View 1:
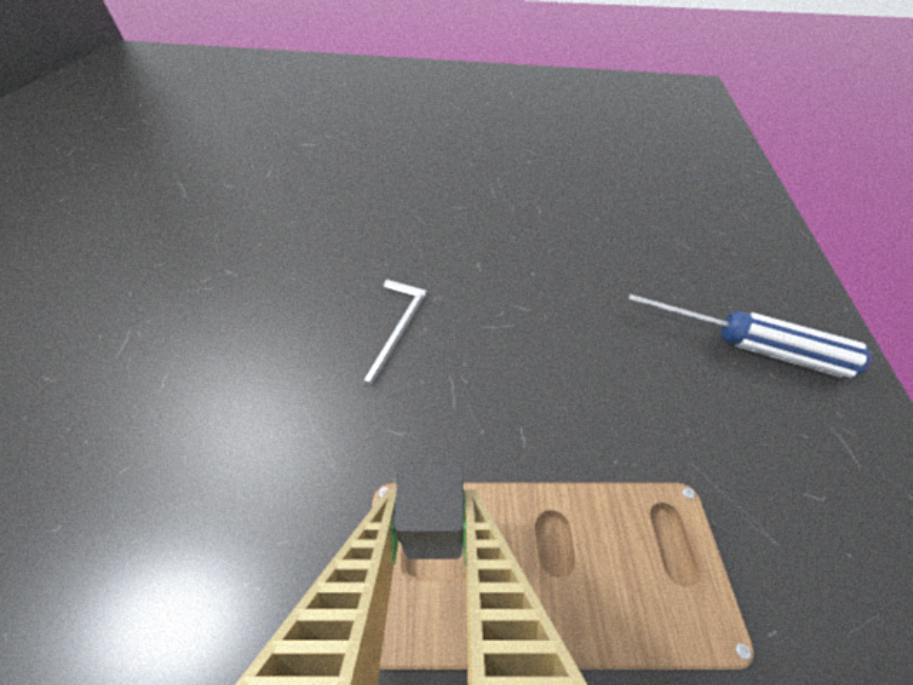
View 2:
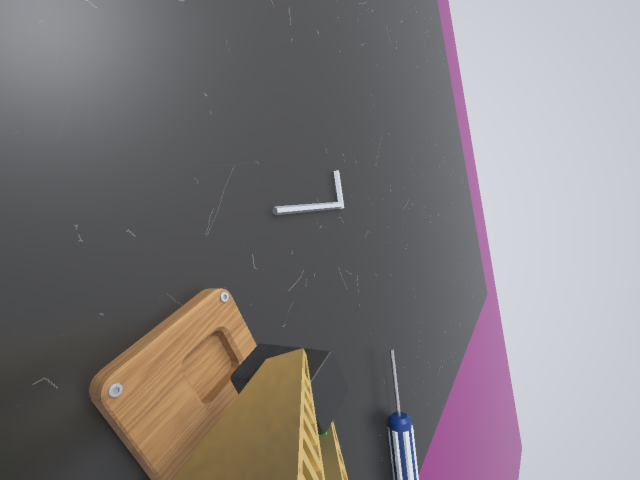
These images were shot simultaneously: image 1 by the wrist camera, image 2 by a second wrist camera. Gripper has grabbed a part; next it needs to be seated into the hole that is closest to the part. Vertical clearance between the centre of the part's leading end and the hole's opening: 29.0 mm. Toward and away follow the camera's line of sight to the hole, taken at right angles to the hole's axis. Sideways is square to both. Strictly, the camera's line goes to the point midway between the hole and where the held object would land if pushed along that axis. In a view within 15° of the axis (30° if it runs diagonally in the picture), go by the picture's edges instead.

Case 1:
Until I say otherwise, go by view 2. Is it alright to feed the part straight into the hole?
Yes. It's lined up and straight, so push it straight in.

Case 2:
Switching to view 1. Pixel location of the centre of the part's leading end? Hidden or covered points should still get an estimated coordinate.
[434, 528]

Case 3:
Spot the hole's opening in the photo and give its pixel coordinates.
[436, 542]

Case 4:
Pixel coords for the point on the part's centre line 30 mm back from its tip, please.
[430, 505]

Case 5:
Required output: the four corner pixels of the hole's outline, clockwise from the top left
[408, 511], [465, 511], [466, 576], [404, 576]

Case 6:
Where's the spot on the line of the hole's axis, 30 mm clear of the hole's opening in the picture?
[433, 524]

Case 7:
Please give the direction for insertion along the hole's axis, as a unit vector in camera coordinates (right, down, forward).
[0.00, 0.62, 0.79]

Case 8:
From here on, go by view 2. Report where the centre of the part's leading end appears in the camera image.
[255, 377]

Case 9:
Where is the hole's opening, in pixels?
[215, 366]

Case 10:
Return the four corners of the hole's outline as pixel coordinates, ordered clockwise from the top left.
[181, 365], [222, 326], [244, 367], [207, 408]

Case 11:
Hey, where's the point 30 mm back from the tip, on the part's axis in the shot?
[308, 387]

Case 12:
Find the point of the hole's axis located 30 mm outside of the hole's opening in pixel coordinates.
[258, 374]

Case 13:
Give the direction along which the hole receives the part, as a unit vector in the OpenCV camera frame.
[-0.81, 0.09, 0.58]

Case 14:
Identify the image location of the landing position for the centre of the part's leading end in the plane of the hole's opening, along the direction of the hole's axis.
[213, 369]

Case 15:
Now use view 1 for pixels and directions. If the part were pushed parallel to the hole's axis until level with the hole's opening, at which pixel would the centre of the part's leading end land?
[437, 545]
